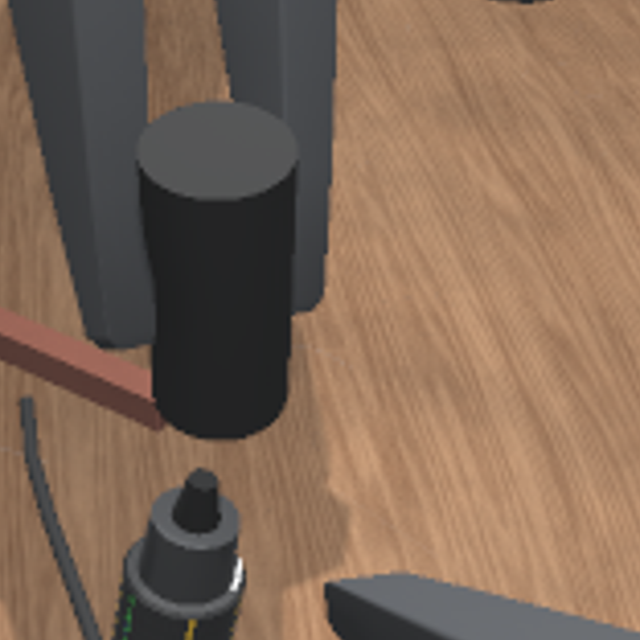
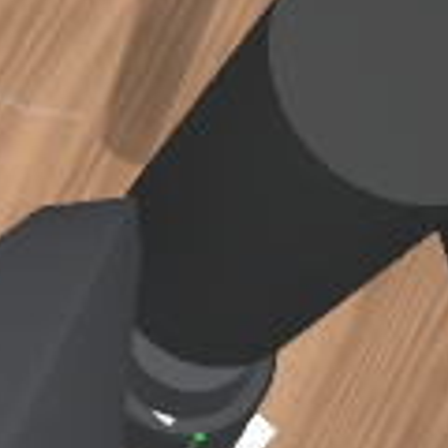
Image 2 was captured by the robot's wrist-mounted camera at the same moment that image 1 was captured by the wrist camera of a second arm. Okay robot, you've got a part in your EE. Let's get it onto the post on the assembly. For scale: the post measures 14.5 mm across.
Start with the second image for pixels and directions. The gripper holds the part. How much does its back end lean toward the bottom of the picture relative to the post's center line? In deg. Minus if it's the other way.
-3

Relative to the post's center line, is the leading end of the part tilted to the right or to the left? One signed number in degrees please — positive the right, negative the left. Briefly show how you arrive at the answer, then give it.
Leading end at [213, 261]
30 mm back along its center line: [343, 130]
If it were straight, that would be at [251, 143]
The difference has a component of 93.2 px to the right
At about 14.94 px/mm, that's 93.2 / 14.94 = 6.2 mm
Its back end leans asin(6.2 / 30) = 12° that way, so its leading end points to the left
Final answer: -12

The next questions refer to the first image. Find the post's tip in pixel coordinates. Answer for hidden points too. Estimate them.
[203, 479]

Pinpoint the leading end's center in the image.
[220, 391]

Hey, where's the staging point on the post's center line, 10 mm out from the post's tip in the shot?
[213, 425]

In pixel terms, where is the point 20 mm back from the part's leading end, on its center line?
[219, 282]

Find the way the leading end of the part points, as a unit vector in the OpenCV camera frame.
[0.08, 0.58, 0.81]

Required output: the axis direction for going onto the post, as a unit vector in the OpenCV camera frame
[-0.08, 0.69, 0.72]

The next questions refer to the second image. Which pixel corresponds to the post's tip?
[200, 305]

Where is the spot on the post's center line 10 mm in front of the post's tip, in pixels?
[209, 277]

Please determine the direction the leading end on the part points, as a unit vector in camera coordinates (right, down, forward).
[-0.37, 0.37, 0.85]

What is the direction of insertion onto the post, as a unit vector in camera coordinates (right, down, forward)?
[-0.17, 0.34, 0.92]

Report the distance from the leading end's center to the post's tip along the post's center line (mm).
15.9

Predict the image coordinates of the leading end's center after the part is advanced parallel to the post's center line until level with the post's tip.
[198, 307]

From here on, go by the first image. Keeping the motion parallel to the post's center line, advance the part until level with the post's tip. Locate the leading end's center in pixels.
[203, 478]
